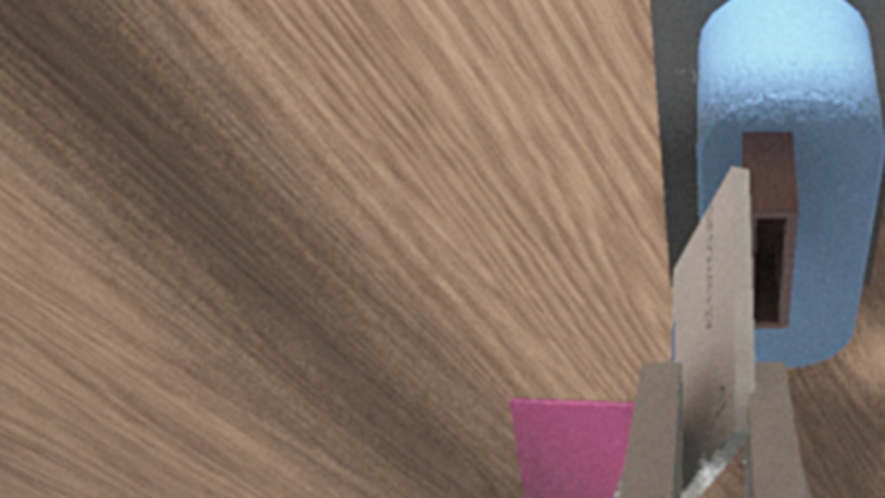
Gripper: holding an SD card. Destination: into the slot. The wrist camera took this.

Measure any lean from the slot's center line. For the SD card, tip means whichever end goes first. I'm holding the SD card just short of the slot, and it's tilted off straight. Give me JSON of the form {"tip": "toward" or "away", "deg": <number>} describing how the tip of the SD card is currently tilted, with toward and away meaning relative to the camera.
{"tip": "toward", "deg": 2}

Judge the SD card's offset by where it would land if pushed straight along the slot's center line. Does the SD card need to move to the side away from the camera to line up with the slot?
Yes

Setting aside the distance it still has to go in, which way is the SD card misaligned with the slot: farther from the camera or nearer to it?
Nearer

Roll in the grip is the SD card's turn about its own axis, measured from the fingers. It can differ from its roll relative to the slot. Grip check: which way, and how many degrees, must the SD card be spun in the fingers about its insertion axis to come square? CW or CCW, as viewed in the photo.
CCW 18°

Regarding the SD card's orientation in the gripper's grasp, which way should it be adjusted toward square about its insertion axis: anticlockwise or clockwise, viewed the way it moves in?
Anticlockwise

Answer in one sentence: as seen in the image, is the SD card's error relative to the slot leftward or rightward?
Its error is leftward.

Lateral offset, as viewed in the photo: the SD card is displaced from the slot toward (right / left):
Left

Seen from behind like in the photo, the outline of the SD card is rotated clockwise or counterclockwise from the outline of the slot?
clockwise

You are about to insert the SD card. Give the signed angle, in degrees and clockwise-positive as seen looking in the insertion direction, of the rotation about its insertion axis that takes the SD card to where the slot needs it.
-19°

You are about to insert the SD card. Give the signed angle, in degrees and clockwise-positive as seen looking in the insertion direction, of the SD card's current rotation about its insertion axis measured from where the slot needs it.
+19°
